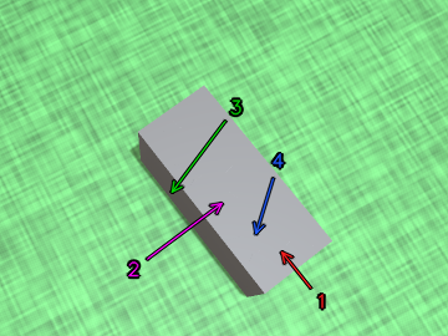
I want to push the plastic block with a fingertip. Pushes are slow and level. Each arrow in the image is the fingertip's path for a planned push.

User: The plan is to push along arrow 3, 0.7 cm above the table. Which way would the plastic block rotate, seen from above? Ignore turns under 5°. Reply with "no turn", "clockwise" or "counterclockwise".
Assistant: counterclockwise

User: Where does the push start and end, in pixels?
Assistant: From (225, 121) to (172, 191)
